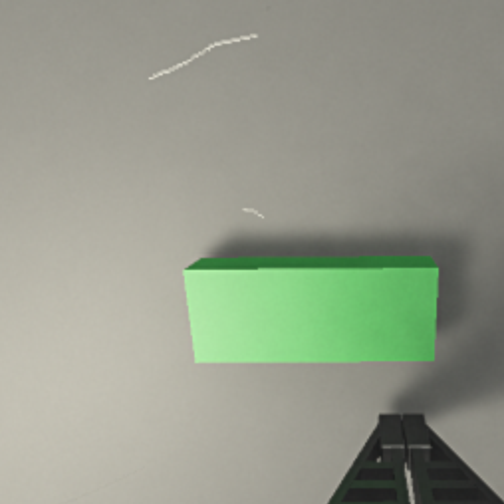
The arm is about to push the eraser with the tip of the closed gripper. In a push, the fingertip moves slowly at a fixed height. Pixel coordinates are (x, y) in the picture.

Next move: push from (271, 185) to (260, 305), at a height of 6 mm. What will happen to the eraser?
It slides, and turns counterclockwise by about 25° (seen from above).

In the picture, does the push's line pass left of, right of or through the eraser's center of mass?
Left of it

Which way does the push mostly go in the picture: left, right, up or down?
down
